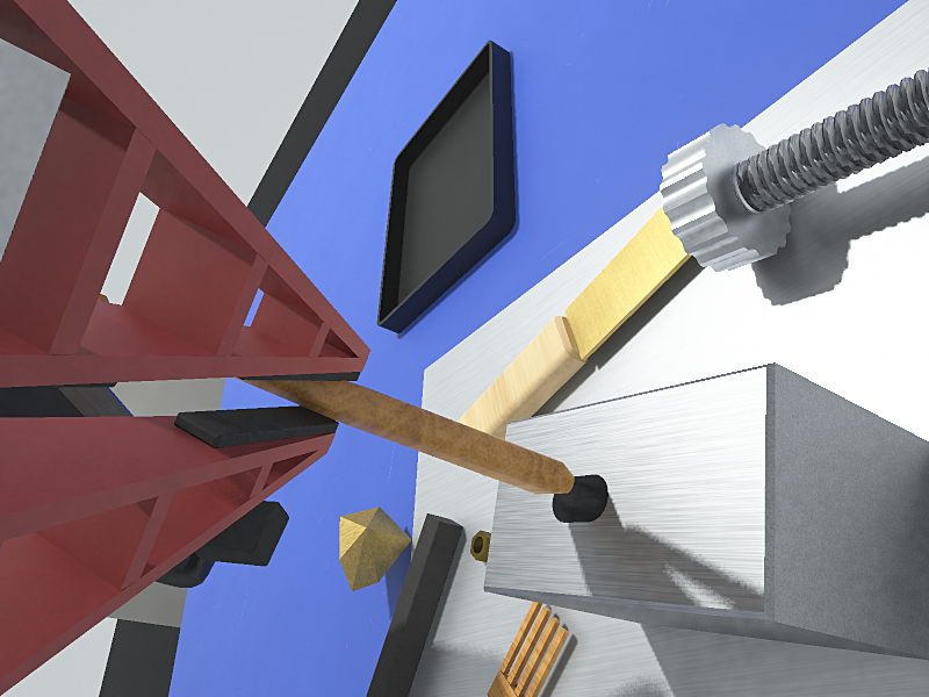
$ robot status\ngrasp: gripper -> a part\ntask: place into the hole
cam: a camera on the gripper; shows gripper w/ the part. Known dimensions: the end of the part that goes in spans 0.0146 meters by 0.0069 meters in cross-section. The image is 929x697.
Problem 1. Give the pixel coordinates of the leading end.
(564, 484)
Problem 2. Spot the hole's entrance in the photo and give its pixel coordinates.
(579, 498)
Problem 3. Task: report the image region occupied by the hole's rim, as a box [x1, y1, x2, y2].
[552, 474, 608, 522]
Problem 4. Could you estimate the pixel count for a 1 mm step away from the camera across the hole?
3.0
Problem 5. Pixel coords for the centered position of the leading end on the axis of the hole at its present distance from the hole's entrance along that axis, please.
(563, 494)
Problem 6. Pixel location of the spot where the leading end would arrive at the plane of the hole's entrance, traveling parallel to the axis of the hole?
(579, 488)
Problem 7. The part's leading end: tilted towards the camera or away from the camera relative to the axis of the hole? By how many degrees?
Towards, 13 degrees
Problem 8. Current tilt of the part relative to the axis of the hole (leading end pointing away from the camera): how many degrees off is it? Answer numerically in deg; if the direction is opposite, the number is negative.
-13
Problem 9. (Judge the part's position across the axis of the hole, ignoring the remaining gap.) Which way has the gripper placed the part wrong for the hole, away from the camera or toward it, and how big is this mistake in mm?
Away from the camera, 0.8 mm.
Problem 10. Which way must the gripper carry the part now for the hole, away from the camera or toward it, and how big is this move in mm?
Toward the camera, 0.8 mm.
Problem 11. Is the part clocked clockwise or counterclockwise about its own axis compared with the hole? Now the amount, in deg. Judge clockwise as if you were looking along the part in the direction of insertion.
Clockwise, 6 degrees
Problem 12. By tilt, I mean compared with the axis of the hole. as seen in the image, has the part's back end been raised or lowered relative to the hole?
it's been raised.
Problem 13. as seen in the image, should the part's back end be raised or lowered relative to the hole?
it should be lowered.
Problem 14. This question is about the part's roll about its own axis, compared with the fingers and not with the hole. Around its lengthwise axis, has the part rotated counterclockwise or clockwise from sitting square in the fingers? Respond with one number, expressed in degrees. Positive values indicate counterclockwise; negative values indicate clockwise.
23
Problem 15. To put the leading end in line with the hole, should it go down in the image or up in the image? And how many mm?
Down, 2.1 mm
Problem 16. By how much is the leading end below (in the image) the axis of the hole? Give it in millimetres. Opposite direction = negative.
-2.1
